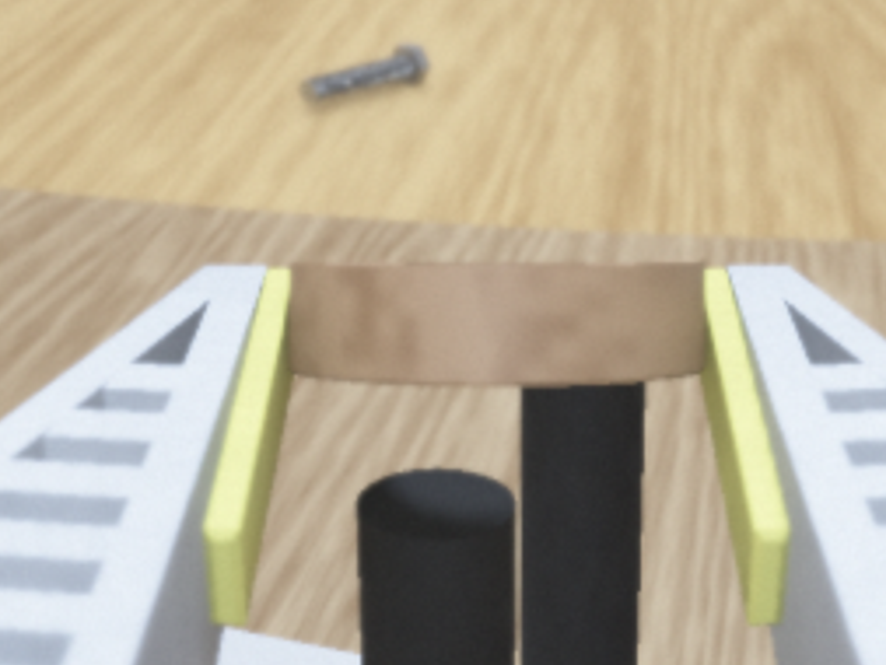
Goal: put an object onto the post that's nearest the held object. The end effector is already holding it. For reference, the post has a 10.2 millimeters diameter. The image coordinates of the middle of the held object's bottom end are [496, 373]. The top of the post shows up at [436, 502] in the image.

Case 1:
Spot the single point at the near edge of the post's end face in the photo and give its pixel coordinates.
[435, 540]

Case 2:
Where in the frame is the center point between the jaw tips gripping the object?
[496, 312]

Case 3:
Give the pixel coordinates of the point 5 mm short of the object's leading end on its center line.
[496, 298]

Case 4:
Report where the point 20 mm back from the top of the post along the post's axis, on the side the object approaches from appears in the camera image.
[432, 212]

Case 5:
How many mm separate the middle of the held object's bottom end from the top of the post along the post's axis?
6 mm

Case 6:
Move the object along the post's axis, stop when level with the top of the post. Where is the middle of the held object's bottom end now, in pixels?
[496, 458]

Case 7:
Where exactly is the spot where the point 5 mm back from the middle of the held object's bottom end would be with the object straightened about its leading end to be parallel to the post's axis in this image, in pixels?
[496, 303]

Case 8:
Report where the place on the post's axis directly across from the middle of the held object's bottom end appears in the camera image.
[434, 414]

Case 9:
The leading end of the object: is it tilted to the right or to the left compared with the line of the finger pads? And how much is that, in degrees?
0°

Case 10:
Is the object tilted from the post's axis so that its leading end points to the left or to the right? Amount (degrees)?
0°

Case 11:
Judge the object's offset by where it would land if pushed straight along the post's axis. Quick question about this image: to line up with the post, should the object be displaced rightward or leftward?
It should be displaced leftward.

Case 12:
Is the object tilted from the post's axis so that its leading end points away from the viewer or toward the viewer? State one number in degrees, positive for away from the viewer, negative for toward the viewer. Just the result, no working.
-20

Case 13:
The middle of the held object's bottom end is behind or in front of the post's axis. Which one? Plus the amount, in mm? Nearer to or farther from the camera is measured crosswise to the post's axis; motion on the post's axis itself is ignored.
7 mm behind
